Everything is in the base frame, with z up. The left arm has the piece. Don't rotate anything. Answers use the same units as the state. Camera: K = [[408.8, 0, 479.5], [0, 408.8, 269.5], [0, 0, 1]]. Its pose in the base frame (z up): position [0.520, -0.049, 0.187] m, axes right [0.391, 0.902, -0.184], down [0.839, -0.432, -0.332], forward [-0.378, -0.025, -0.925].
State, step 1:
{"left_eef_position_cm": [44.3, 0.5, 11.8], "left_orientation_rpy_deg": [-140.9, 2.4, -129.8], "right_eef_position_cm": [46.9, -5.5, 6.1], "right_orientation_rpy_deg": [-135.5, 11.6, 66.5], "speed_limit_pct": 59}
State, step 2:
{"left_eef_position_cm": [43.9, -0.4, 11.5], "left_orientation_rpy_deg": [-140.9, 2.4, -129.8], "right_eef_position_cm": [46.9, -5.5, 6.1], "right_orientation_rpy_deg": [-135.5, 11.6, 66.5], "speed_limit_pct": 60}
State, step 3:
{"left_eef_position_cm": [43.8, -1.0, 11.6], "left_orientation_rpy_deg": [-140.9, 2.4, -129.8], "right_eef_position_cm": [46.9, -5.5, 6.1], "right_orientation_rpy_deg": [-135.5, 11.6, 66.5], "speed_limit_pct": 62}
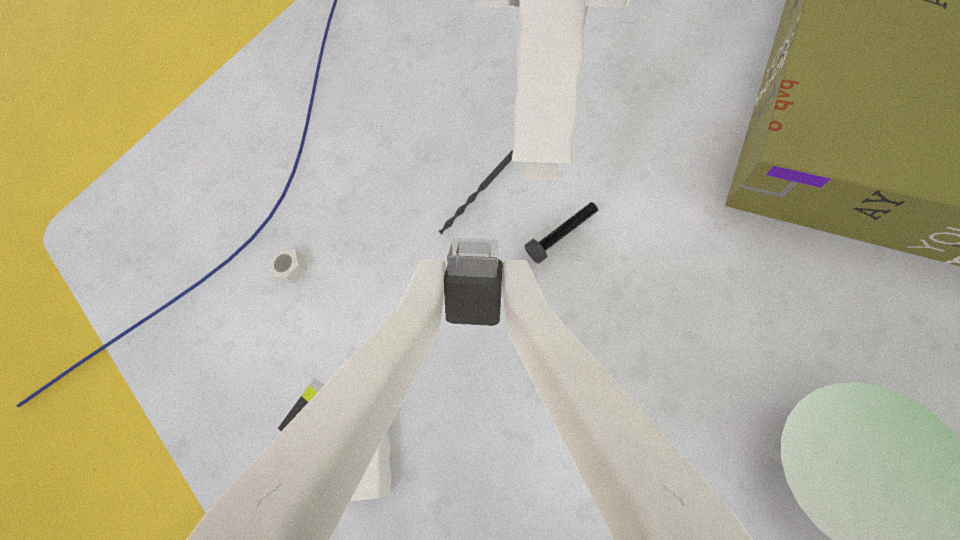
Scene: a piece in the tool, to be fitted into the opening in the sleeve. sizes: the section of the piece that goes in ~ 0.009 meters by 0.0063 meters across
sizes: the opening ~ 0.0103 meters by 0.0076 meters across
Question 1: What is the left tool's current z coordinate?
11.6 cm
